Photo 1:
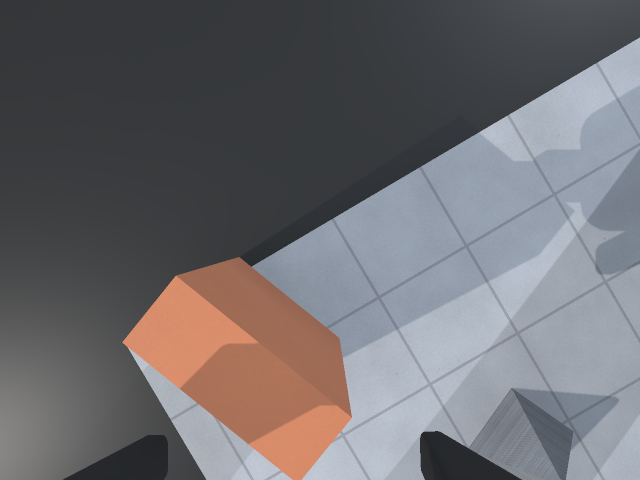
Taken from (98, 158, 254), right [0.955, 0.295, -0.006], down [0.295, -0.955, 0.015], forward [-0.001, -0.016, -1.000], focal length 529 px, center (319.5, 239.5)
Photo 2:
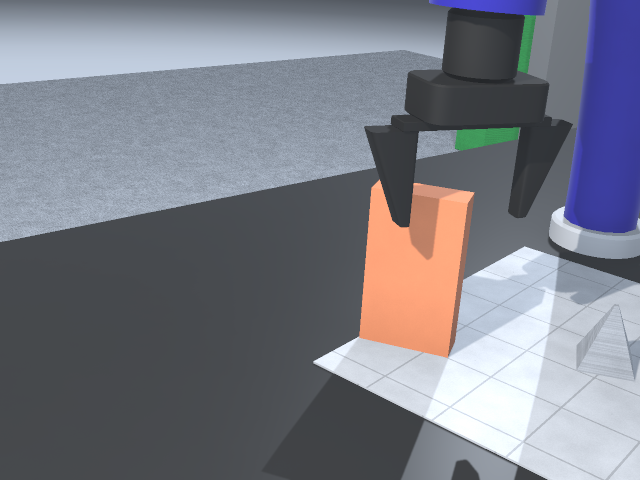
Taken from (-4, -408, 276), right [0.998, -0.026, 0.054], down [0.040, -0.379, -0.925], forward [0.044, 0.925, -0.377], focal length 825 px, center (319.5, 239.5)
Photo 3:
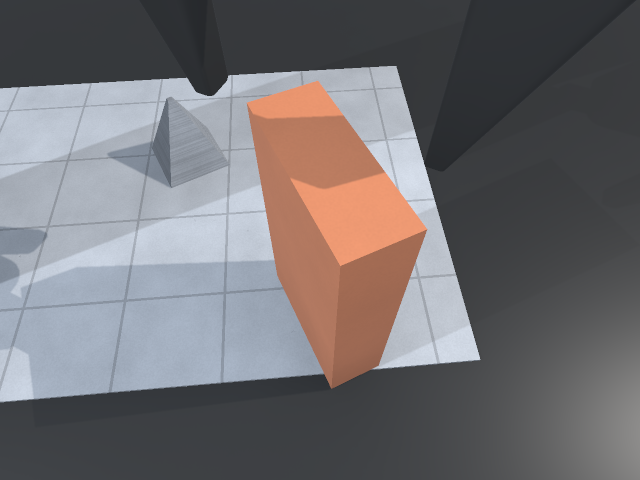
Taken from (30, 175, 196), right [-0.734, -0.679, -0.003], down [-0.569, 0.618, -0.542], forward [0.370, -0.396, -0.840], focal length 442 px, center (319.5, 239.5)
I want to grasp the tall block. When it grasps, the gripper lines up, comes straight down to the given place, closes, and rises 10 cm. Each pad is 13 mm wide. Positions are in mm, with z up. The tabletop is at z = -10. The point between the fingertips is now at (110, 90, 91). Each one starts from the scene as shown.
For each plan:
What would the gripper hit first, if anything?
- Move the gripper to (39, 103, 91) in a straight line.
The tall block
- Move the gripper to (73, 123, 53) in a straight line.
Nothing
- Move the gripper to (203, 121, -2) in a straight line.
The tall block
